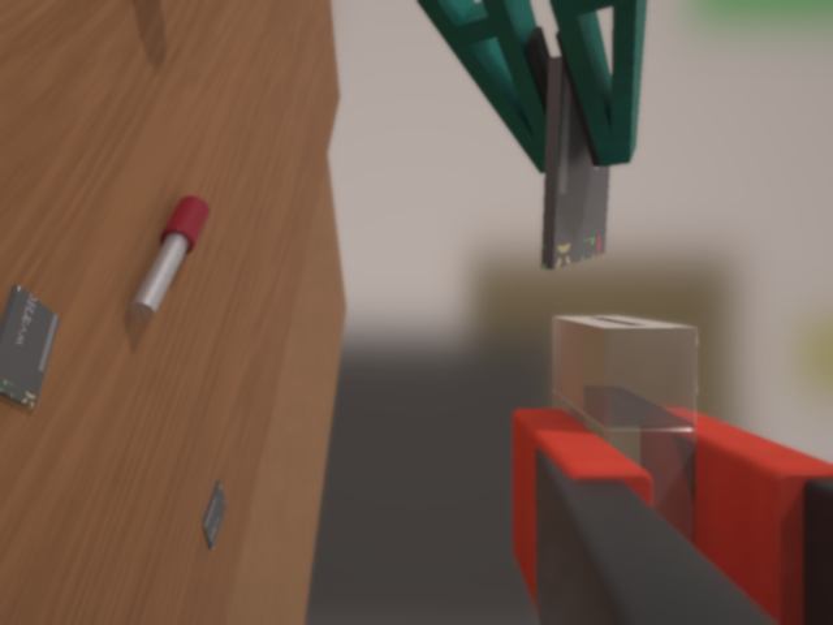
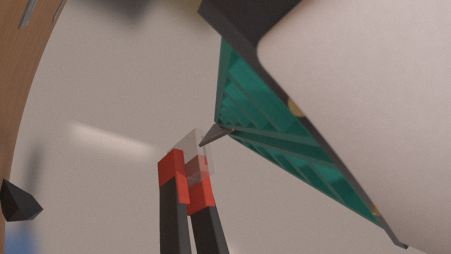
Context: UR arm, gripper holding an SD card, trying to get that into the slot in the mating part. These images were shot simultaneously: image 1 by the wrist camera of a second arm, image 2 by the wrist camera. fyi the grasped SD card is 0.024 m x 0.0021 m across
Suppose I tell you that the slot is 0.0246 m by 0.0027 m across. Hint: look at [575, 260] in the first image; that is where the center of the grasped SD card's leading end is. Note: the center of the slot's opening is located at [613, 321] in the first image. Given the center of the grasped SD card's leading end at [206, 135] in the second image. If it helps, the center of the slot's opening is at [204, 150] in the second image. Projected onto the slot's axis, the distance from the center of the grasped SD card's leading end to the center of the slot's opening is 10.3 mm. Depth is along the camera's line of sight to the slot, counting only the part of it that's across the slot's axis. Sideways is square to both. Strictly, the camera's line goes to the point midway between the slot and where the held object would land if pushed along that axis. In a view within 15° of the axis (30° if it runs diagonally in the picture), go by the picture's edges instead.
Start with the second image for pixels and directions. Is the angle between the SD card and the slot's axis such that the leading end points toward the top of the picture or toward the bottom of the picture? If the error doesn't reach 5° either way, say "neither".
up
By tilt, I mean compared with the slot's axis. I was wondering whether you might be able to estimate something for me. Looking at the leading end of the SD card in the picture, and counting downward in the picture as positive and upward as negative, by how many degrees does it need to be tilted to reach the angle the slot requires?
+8°
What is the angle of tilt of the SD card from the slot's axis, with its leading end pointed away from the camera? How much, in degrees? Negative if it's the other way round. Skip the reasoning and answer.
7
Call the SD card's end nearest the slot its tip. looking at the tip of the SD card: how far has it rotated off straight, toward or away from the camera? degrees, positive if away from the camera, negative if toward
+7°
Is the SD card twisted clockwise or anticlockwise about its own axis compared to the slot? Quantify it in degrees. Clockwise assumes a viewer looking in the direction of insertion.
clockwise, 35°
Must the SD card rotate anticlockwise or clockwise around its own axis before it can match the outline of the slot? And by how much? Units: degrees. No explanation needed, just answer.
anticlockwise, 35°
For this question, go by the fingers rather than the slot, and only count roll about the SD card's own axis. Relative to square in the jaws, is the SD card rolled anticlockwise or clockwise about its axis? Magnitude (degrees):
0°
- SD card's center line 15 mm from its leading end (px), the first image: [579, 172]
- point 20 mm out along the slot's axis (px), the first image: [614, 200]
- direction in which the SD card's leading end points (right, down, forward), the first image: [0.01, 0.98, 0.22]
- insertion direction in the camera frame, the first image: [0.01, 1.00, 0.04]
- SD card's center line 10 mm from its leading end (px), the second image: [216, 130]
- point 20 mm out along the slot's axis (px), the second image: [222, 136]
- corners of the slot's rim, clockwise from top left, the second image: [201, 135], [203, 136], [208, 165], [205, 164]
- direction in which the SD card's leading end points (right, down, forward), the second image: [-0.68, 0.35, 0.65]
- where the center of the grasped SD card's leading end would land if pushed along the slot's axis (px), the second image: [198, 142]
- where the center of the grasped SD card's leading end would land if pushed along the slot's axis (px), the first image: [575, 319]
